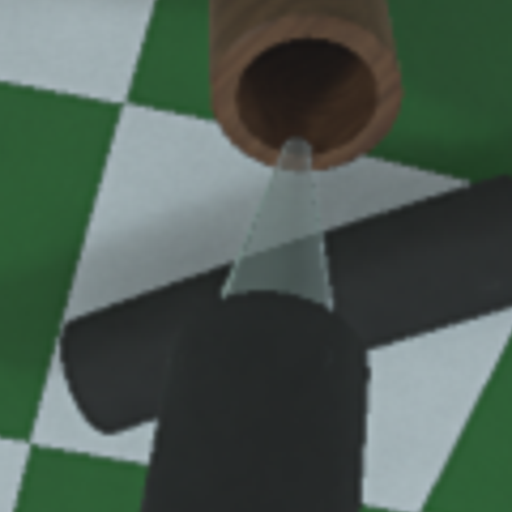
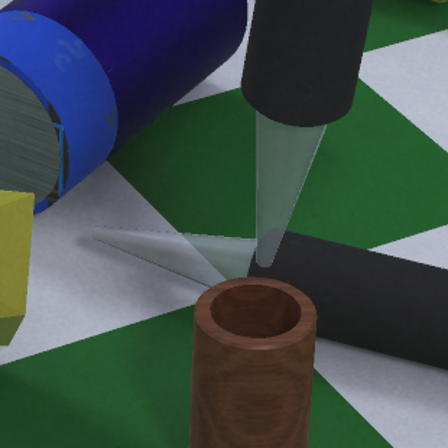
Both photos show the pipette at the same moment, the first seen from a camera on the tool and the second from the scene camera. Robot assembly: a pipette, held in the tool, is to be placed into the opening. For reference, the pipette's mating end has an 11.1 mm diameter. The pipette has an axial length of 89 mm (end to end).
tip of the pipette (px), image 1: [296, 148]
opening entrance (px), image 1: [306, 97]
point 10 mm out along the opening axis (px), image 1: [312, 153]
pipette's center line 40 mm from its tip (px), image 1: [259, 447]
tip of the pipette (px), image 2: [264, 262]
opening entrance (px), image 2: [255, 310]
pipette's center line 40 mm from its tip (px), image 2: [307, 38]
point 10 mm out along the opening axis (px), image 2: [258, 255]
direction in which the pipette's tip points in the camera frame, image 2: [-0.12, 0.80, 0.58]
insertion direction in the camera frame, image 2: [-0.02, 0.85, 0.53]
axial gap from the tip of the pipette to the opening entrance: 10 mm
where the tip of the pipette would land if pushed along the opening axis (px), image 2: [261, 316]
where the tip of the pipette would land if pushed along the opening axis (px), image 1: [291, 94]
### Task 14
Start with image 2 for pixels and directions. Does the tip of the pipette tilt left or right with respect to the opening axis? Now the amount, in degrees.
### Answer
left, 6 degrees
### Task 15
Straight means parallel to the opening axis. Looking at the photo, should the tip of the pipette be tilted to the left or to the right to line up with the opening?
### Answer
To the right.
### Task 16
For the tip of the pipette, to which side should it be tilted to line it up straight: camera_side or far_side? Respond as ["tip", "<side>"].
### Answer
["tip", "camera_side"]
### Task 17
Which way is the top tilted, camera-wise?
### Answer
Toward the camera.
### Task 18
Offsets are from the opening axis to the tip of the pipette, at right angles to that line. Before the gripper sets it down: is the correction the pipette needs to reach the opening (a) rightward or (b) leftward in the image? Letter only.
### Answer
b
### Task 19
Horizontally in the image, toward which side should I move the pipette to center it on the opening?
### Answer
The left.
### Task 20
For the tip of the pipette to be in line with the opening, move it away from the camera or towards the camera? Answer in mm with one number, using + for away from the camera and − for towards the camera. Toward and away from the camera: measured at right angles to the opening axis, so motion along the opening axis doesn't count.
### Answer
1
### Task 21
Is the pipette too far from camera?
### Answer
No
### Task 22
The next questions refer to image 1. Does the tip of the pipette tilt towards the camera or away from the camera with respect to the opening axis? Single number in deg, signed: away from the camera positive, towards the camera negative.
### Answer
-1
